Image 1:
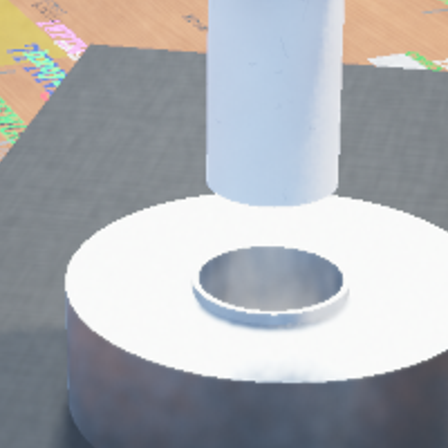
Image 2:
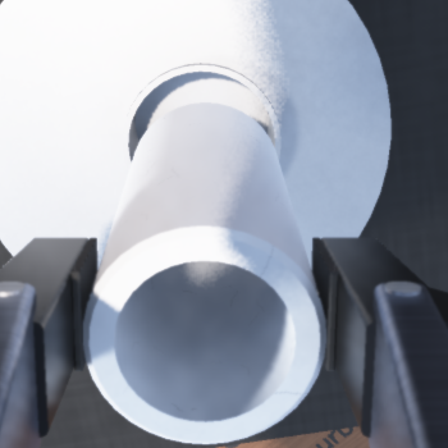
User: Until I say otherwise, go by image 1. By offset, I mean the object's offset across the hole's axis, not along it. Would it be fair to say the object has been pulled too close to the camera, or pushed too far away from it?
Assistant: pulled
